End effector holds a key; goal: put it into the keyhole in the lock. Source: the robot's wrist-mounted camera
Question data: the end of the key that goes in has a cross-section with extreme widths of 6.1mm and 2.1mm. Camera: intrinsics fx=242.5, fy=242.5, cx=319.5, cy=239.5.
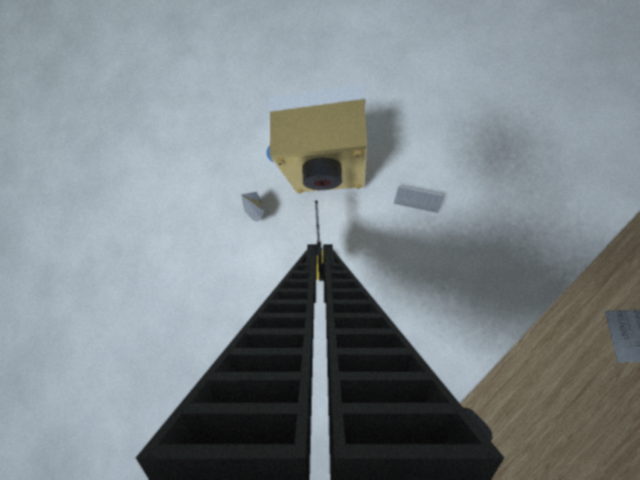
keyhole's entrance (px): (322, 183)
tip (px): (316, 200)
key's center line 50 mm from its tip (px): (320, 271)
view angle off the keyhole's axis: 68 deg
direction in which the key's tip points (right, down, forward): [-0.06, -0.98, 0.17]
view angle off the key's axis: 71 deg
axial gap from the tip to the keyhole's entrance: 11.2 mm
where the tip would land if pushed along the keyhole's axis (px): (315, 185)

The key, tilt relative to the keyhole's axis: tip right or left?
left

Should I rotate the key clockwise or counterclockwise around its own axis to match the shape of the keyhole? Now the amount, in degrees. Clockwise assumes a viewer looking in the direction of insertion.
Unclear from this view: probably between 34 deg clockwise and 21 deg counterclockwise. I'd look again from closer, or from another side.
